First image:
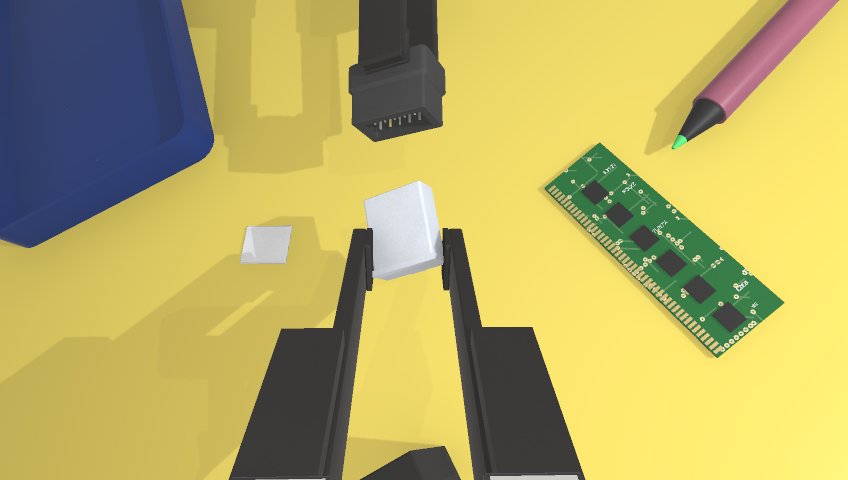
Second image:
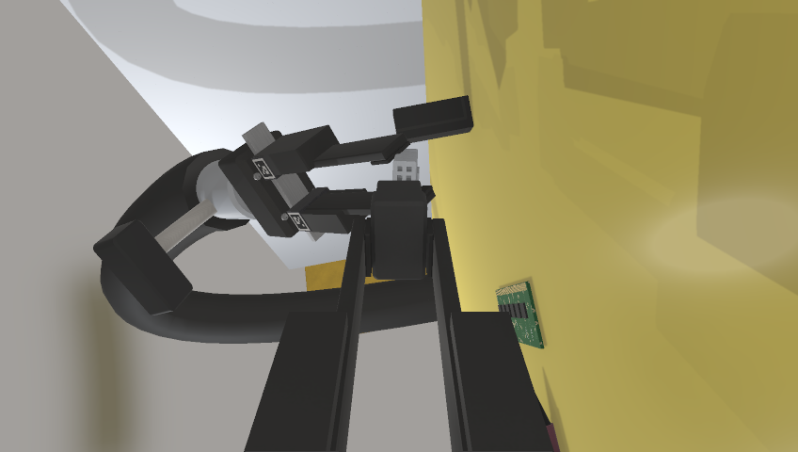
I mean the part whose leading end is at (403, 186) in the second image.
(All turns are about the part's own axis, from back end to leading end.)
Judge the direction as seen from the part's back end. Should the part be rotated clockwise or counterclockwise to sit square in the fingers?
Clockwise

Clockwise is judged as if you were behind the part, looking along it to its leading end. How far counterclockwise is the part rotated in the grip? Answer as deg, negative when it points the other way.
28
